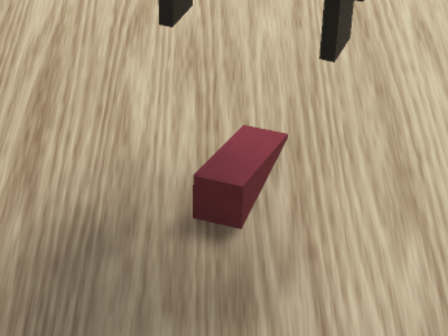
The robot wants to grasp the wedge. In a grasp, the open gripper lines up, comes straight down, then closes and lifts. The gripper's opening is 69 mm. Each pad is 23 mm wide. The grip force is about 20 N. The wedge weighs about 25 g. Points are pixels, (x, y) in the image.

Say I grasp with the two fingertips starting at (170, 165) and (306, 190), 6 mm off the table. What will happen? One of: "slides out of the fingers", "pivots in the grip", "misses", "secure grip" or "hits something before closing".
secure grip
